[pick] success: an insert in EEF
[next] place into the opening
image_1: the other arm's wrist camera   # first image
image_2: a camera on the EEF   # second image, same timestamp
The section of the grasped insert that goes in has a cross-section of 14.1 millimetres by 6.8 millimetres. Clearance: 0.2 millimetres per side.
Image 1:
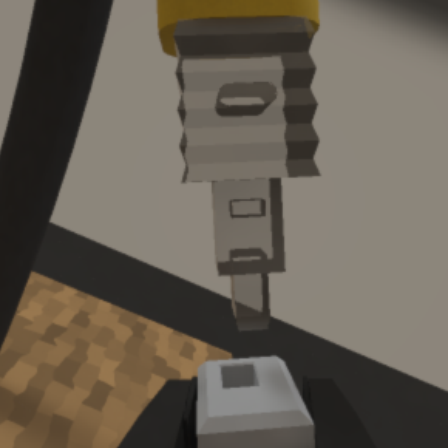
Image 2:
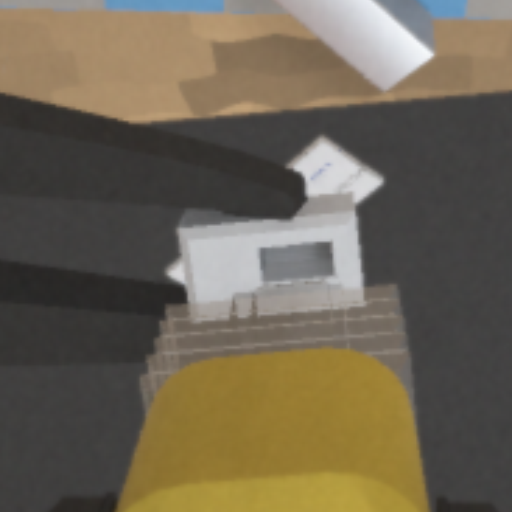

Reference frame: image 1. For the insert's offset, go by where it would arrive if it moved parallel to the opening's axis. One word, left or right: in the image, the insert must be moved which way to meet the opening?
left
